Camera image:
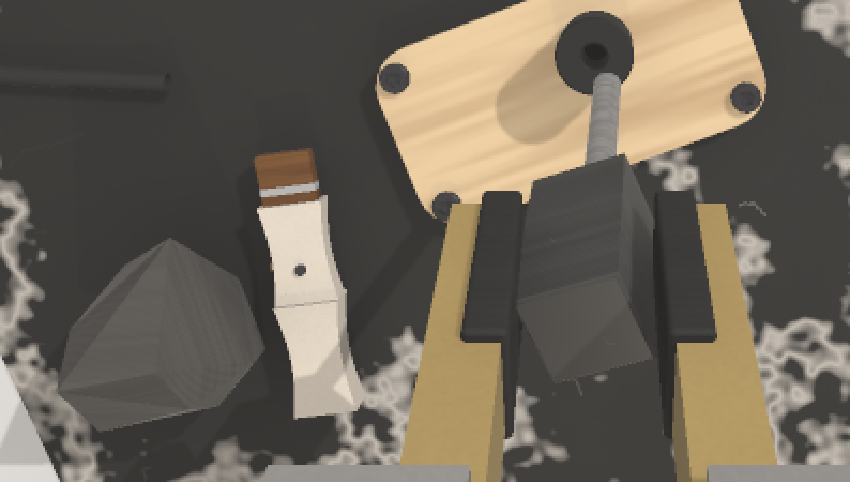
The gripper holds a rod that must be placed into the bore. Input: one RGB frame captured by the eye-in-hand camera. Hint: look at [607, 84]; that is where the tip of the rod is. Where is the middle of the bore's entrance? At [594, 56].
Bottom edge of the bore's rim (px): [594, 69]
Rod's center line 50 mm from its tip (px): [592, 251]
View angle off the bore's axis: 6.8°
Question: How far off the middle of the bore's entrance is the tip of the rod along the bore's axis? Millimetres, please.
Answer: Can't tell exactly from nearly end-on: roughly 14 to 38 mm. A side view would help.
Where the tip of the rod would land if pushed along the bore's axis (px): [609, 65]
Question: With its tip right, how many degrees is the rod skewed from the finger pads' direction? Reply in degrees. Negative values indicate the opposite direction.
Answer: 3.3
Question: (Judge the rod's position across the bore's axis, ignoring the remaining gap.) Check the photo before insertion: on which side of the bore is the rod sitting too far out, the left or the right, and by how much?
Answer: The right, 3.0 mm
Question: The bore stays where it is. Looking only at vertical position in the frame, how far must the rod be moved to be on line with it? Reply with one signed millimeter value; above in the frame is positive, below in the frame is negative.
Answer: +1.9 mm
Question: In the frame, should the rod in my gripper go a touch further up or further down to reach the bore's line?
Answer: up
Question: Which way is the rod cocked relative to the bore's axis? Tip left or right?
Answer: Right
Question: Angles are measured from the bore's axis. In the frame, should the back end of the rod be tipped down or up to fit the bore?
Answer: up
